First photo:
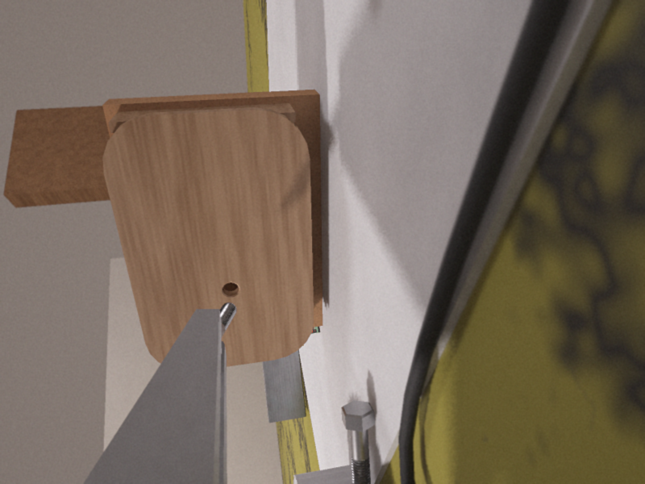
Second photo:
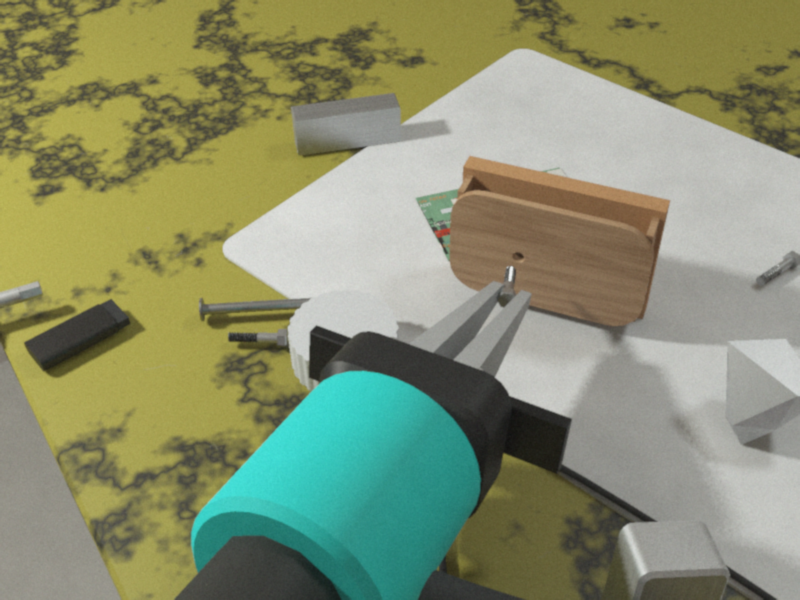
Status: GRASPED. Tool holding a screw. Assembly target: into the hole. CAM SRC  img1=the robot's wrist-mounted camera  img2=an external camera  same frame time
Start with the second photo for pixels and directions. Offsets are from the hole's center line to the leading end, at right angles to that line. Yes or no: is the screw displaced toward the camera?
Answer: Yes

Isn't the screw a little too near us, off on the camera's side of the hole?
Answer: Yes

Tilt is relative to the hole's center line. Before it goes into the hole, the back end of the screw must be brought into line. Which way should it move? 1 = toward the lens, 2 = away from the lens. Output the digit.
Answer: 2

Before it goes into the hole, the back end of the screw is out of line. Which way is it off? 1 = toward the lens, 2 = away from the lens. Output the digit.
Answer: 1

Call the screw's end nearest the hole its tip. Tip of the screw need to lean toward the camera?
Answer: Yes

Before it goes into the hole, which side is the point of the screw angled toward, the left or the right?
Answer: It's angled toward the left.
